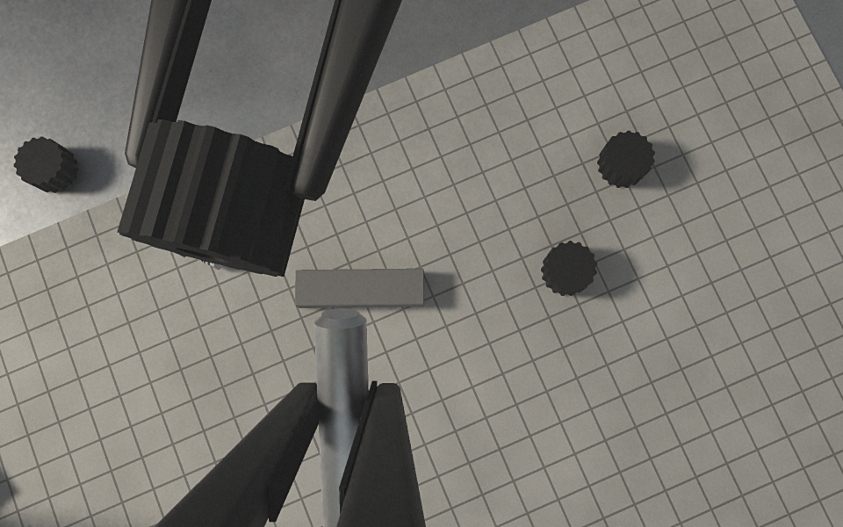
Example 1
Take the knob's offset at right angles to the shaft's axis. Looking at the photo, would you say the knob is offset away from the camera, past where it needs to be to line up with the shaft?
Yes
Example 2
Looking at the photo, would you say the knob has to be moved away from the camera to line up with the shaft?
No
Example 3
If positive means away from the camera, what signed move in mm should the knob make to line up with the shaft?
-9.3 mm
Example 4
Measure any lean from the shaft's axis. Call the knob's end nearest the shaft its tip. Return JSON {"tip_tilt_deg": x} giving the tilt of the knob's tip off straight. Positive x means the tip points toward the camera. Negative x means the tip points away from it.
{"tip_tilt_deg": 18}
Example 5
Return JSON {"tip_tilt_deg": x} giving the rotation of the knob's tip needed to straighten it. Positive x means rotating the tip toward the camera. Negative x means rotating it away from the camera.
{"tip_tilt_deg": -18}
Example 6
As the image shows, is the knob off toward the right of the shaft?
No
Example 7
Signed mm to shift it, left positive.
-19.8 mm
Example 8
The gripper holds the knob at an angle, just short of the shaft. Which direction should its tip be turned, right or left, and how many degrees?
Right, 18 degrees
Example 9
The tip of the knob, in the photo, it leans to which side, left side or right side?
left
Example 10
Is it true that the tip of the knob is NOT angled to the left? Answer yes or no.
no
